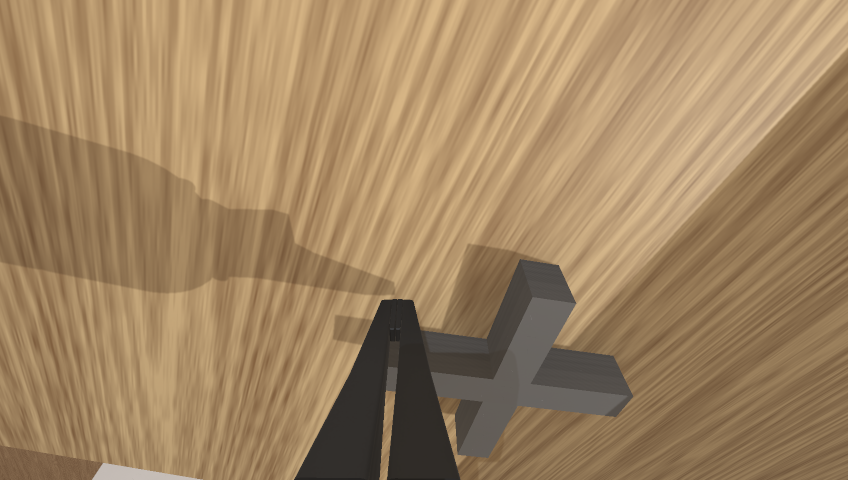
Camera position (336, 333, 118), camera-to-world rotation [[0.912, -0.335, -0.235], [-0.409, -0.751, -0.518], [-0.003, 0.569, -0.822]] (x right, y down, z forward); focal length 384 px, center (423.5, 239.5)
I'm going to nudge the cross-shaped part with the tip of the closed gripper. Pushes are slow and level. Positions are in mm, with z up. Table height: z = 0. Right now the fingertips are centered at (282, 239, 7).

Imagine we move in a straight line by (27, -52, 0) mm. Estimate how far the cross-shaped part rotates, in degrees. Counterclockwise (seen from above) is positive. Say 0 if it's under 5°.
0

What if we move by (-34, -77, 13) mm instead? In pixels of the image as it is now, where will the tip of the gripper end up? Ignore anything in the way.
(404, 446)

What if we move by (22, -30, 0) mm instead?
(475, 336)

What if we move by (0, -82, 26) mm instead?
(474, 464)

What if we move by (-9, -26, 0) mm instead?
(405, 350)

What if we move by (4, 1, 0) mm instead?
(406, 300)
